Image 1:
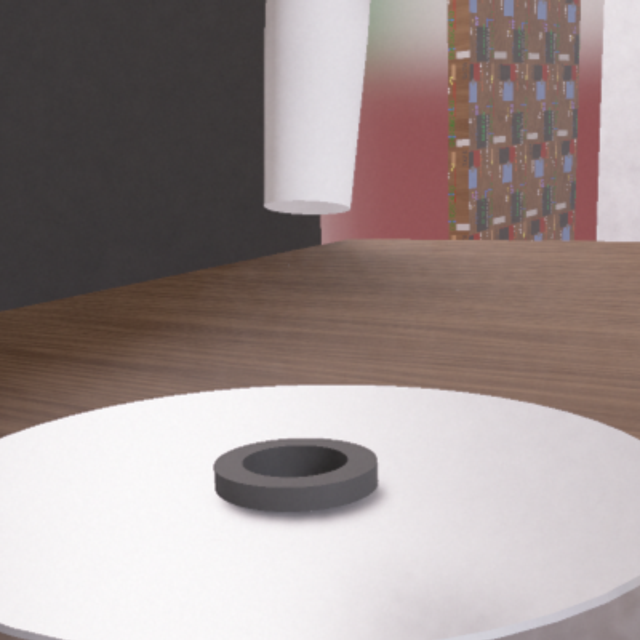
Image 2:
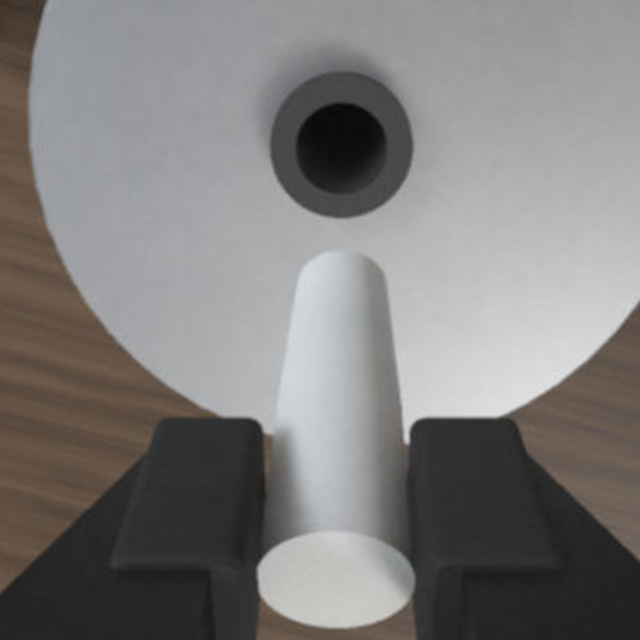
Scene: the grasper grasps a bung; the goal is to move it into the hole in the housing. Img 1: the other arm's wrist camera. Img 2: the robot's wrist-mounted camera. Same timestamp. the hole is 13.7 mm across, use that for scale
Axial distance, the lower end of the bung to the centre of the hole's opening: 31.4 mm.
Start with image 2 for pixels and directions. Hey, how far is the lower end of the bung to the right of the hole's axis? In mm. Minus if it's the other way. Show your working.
Leading end at (342, 288), hole at (341, 149)
Gap along the axis ≈ 31.4 mm
Pushed straight in, it lands at (341, 209)
Its miss has a component of 1.4 px to the left
Scale that way ≈ 6.68 px/mm
Offset = 1.4 / 6.68 = 0.2 mm
Answer: -0.2
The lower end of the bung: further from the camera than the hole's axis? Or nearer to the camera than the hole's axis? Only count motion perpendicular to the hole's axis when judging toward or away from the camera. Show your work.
Image 2: leading end at (342, 288), hole at (341, 149)
Image 1: leading end at (307, 207), hole at (294, 460)
Let g be the gap along the axis, d the offset away from image 2's camera, and s the offset to the right in image 2
s ≈ -0.2 mm
In image 2 it looks 16.5 mm out along the axis: 0.24 g + 0.97 d = 16.5
In image 1 it looks 32.5 mm out along the axis: 0.95 g + 0.29 d + 0.09 s = 32.5
Solving: g = 31.4 mm, d = 9.2 mm
Answer: Further
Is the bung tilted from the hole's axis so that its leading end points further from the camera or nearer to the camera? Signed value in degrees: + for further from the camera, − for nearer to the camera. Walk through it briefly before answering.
If it were straight, the bung would be seen about 22° from end-on
It's seen about 36° from end-on
Its back end leans 36 - 22 = 14° further from the camera, so its leading end points nearer to the camera
Answer: -14
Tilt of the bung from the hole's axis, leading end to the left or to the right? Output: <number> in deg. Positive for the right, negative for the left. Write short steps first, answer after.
Leading end at (342, 288)
30 mm back along its center line: (337, 469)
If it were straight, that would be at (343, 410)
The difference has a component of 7.2 px to the left
At about 10.47 px/mm, that's 7.2 / 10.47 = 0.7 mm
Its back end leans asin(0.7 / 30) = 1° that way, so its leading end points to the right
Answer: 1
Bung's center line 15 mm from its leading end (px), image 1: (313, 89)
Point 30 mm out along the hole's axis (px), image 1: (284, 225)
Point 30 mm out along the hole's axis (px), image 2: (342, 211)
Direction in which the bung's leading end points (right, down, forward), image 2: [0.03, -0.66, 0.75]
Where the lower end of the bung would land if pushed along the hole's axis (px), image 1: (316, 440)
